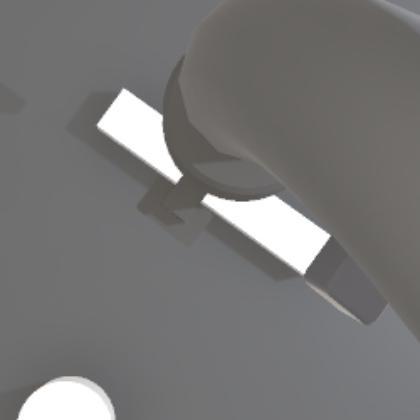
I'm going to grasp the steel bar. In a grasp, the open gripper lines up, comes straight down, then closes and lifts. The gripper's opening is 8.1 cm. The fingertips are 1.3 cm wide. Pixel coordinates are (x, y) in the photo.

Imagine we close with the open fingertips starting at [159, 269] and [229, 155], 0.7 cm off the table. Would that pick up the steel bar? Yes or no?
Yes
